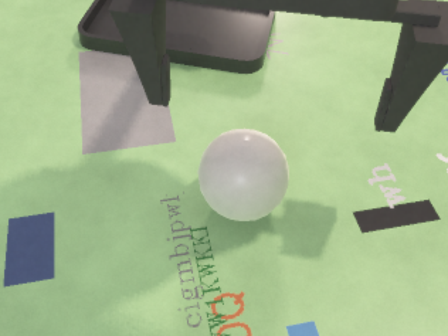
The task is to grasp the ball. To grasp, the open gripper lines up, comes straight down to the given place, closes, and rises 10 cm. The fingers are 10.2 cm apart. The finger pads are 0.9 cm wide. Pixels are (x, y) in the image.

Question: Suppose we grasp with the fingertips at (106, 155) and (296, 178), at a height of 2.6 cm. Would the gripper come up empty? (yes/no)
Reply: no
